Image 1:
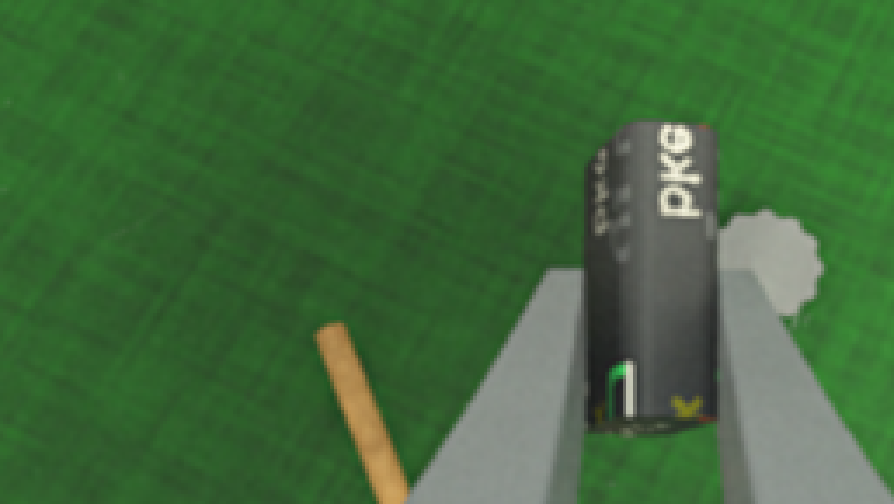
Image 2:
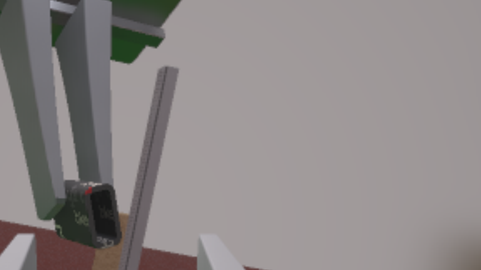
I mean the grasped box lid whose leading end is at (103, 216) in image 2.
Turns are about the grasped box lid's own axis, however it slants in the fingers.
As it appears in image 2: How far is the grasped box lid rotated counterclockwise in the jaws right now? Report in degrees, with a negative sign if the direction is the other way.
17
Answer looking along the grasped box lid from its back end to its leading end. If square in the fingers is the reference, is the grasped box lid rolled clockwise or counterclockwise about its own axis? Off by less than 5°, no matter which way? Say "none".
Clockwise
